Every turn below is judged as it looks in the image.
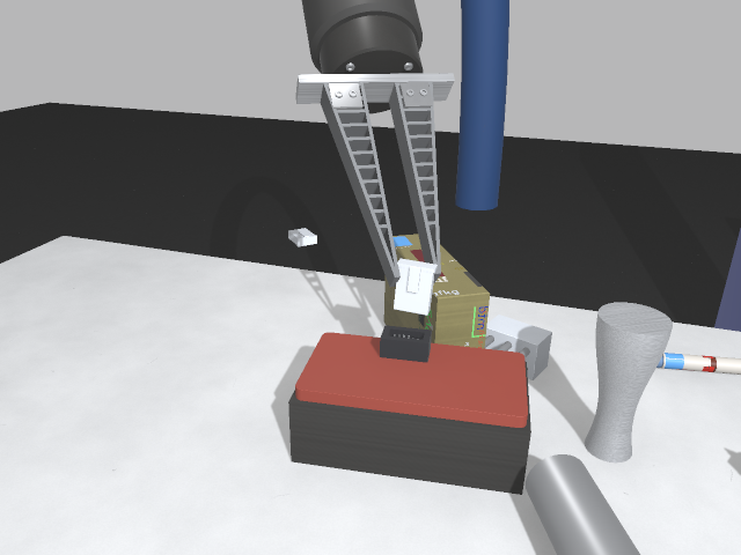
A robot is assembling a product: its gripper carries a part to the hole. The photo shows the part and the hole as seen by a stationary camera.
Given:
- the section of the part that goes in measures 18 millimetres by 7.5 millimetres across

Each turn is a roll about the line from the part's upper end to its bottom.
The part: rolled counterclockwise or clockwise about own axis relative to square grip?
clockwise
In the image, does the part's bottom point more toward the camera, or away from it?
away
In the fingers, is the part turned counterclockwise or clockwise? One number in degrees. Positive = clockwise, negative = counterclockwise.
29
